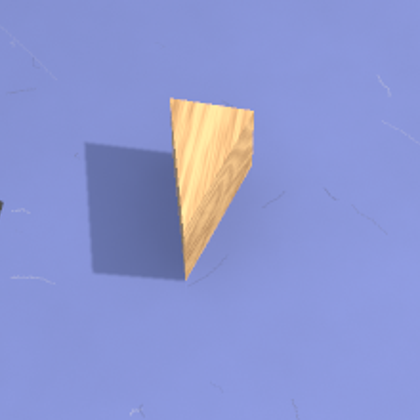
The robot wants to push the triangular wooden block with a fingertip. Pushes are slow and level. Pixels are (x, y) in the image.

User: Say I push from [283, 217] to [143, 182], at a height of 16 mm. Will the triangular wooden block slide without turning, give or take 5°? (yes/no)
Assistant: no
